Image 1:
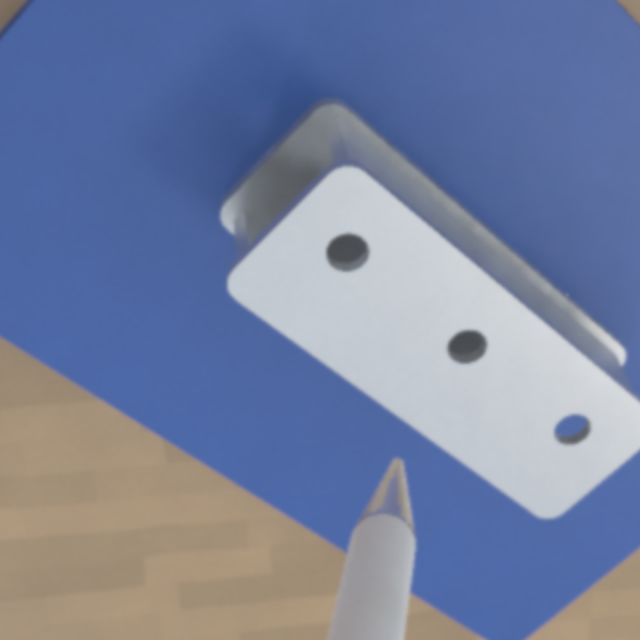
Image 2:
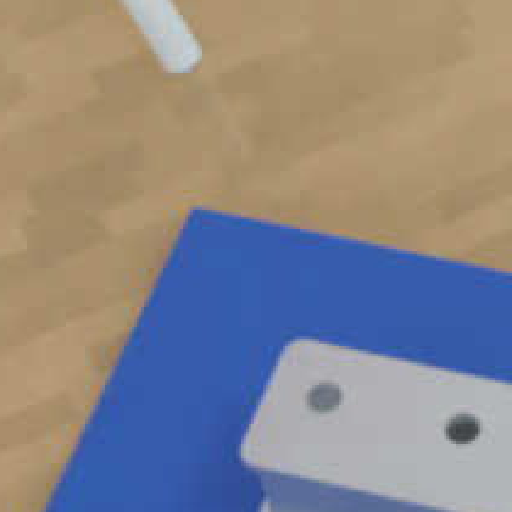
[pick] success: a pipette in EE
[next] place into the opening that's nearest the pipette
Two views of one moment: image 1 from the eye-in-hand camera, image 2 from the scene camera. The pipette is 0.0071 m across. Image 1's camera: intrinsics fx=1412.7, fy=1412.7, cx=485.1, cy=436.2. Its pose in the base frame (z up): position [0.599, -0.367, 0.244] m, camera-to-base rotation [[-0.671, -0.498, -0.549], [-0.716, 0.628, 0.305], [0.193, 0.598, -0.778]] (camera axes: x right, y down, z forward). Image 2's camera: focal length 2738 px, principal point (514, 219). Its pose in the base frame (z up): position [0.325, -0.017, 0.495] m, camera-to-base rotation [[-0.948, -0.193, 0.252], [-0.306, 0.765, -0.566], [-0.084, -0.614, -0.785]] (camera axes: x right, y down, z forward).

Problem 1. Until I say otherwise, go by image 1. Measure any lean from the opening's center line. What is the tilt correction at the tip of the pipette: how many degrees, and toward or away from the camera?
19.8° toward the camera
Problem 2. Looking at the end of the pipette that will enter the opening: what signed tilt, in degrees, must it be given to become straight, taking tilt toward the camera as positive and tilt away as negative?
19.8°
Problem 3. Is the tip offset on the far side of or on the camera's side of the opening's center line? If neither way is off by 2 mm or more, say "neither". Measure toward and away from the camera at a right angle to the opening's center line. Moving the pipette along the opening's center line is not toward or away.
Camera's side
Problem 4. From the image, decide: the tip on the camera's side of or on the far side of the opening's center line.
Camera's side
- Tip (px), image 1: (397, 463)
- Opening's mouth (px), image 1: (347, 252)
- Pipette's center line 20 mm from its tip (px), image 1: (386, 524)
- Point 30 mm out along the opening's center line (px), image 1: (370, 349)
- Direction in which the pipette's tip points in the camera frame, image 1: [0.00, -0.33, 0.94]
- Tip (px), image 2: (246, 159)
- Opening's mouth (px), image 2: (324, 397)
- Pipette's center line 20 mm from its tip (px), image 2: (197, 81)
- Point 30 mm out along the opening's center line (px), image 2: (303, 312)
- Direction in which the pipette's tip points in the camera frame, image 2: [0.39, 0.70, 0.60]
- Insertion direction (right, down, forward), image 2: [0.08, 0.61, 0.78]
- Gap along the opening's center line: 70 mm
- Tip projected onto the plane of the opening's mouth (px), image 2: (300, 371)
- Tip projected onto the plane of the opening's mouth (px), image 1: (337, 208)
